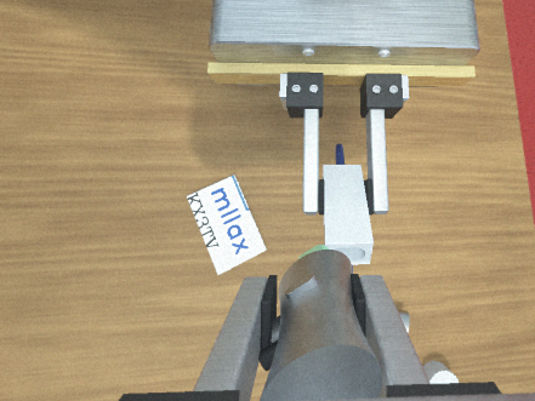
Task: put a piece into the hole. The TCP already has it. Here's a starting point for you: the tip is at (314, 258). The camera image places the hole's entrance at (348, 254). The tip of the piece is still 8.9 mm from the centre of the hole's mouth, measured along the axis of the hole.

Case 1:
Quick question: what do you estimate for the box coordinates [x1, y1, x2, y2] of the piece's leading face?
[299, 244, 330, 272]
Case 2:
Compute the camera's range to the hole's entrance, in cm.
14.9 cm
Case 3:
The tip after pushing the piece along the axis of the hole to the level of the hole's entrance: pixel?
(314, 237)
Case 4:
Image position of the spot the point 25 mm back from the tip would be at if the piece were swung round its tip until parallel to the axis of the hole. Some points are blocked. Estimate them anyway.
(314, 333)
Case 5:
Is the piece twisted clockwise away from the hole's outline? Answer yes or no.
No
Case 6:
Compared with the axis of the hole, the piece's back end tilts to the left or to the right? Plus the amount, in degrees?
2.8 degrees right
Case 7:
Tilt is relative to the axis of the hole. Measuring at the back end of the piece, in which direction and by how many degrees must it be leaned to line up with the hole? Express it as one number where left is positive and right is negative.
+2.8°
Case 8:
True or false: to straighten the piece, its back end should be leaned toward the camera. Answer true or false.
false
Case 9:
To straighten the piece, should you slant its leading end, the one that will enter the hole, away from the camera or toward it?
toward
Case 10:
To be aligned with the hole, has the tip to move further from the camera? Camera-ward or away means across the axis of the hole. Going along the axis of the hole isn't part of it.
yes
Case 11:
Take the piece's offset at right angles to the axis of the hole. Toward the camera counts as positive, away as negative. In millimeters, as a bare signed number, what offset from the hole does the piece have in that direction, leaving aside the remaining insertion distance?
11.8
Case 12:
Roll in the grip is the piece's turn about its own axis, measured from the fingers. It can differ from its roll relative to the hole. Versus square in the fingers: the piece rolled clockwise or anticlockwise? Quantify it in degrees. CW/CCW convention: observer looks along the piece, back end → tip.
31.2 degrees anticlockwise
